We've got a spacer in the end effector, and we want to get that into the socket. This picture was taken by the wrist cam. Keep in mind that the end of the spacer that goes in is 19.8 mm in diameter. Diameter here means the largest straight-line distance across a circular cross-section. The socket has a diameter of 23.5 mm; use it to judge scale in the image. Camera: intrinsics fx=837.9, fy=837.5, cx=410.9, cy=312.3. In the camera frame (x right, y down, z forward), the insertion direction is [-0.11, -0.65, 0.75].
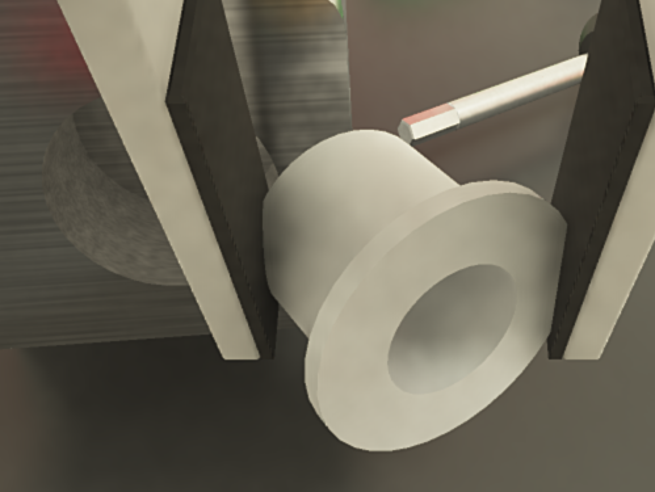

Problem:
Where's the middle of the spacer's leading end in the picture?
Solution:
(343, 222)

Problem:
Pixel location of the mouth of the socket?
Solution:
(165, 196)

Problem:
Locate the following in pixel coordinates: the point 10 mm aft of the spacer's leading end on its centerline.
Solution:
(399, 277)

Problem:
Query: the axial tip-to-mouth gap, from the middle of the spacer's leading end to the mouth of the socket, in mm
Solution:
6 mm

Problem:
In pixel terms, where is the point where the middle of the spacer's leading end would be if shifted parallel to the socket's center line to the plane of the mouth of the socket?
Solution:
(340, 190)
